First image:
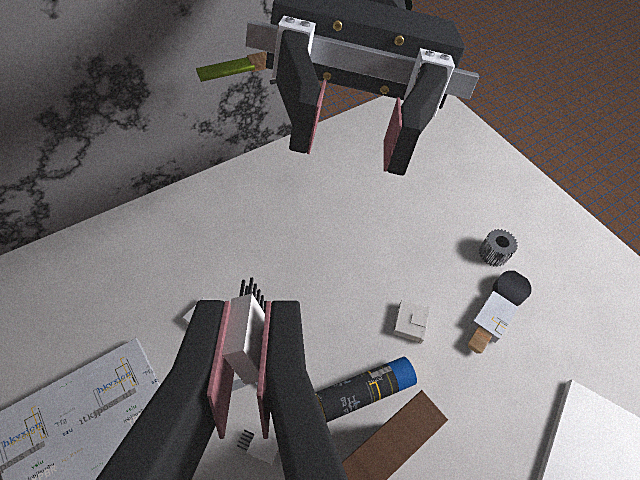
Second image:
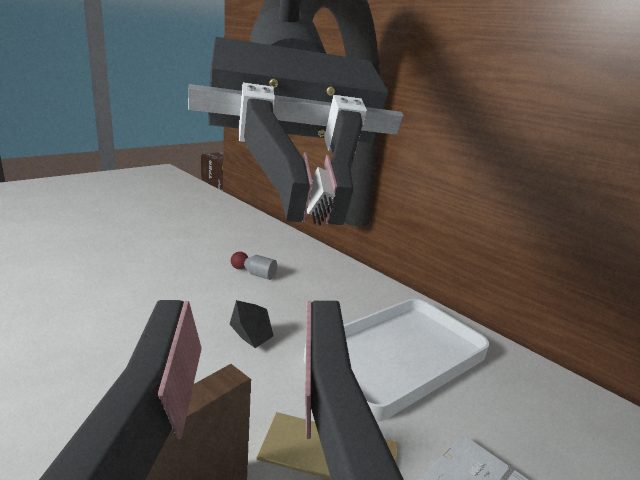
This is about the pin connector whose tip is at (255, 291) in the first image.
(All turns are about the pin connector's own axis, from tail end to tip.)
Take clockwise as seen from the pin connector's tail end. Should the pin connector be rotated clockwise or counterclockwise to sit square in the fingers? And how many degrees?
19.4° clockwise
